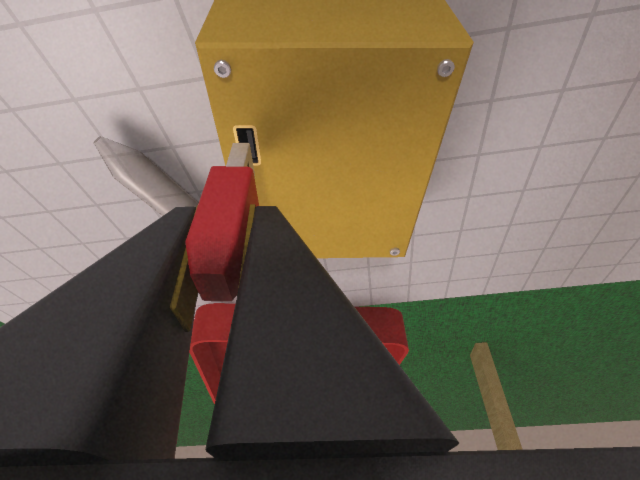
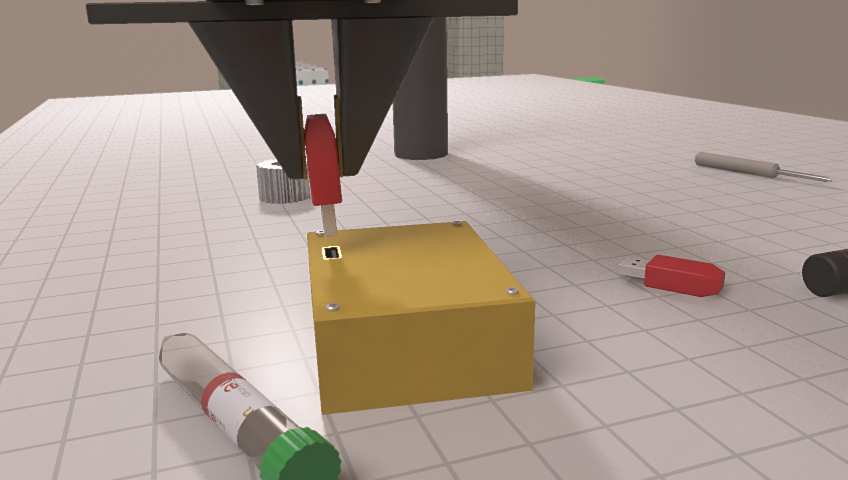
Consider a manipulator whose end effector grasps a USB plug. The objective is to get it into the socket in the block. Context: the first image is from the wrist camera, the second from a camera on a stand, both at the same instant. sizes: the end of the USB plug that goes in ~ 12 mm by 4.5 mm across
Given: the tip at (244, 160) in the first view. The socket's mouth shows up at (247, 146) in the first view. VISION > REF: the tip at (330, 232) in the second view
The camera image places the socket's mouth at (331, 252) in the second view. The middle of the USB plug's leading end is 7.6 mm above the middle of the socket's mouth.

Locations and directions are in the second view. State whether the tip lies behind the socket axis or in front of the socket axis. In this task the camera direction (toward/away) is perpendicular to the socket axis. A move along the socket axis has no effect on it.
behind

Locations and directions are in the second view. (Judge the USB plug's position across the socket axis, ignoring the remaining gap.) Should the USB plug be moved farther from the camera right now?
No

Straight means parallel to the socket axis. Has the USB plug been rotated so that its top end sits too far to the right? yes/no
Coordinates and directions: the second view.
no
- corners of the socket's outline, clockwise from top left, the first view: (235, 127), (253, 127), (258, 163), (242, 163)
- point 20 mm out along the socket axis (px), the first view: (239, 193)
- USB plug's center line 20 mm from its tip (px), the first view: (231, 212)
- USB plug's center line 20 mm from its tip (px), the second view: (324, 177)
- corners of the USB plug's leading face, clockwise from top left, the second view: (323, 228), (335, 226), (337, 236), (324, 237)
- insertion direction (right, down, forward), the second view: [0.02, 0.95, 0.31]
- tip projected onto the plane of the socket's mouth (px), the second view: (331, 252)
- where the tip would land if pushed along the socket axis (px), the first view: (247, 144)

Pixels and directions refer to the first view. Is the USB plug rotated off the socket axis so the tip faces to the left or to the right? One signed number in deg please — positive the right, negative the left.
3

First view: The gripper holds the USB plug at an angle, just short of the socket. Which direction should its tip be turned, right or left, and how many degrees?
Left, 3 degrees
